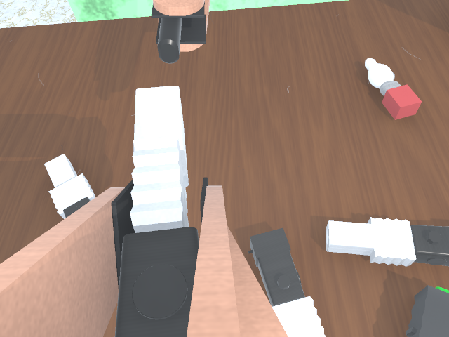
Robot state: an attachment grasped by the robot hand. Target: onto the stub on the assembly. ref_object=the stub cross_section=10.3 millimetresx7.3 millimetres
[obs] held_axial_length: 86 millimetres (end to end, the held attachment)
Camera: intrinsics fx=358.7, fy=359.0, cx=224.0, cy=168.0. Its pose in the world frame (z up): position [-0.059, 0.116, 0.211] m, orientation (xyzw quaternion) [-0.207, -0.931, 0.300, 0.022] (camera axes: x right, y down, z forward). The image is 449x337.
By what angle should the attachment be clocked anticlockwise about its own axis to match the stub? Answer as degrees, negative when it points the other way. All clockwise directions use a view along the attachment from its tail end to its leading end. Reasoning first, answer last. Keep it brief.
Across its leading end, its midline runs from (140, 108) to (181, 105)
Matched to the stub, that would run from (140, 108) to (181, 105)
So it's rolled about 0°
So: 0

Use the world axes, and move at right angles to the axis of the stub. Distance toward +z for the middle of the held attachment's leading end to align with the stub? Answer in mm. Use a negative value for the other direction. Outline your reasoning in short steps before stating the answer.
Move to the right ≈ 0.6 mm, along [-0.89, 0.36, -0.29]
Move further from the camera ≈ 3.7 mm, along [0.27, -0.12, -0.96]
z: 0.6 × -0.29 + 3.7 × -0.96 = -3.7 mm
So: -3.7

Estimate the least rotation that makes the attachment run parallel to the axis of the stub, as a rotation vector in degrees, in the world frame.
[-3, 1, -6]

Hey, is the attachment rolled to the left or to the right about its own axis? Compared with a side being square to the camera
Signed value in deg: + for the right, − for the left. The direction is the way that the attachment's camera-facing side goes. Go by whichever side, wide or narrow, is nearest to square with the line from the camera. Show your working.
Across its leading end, its midline runs from (140, 108) to (181, 105)
Square to the camera, that would run from (139, 106) to (181, 106)
So it's rolled about 7° to the left
So: -7

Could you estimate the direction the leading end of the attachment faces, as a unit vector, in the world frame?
[-0.27, -0.96, -0.06]

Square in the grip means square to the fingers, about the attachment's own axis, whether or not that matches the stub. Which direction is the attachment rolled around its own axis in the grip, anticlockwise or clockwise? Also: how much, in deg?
0°

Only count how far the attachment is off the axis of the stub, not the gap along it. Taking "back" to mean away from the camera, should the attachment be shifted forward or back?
back

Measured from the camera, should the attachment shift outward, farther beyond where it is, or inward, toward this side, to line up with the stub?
Outward

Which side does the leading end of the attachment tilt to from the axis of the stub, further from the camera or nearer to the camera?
Further
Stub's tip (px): (168, 53)
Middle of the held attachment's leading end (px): (160, 106)
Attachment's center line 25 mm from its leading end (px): (162, 173)
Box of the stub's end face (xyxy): [160, 44, 176, 63]
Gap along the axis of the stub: 29.2 mm
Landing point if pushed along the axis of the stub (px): (167, 44)
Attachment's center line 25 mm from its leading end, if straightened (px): (153, 177)
